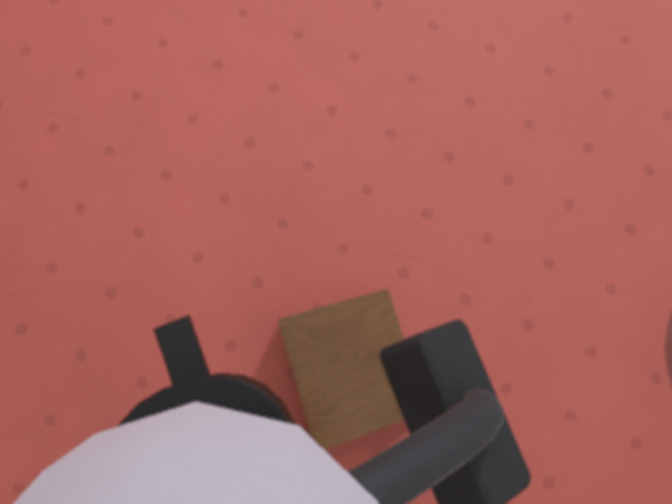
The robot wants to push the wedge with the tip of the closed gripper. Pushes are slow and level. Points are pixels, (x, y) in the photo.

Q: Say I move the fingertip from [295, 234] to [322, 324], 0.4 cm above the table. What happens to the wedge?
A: It slides along with almost no turn.
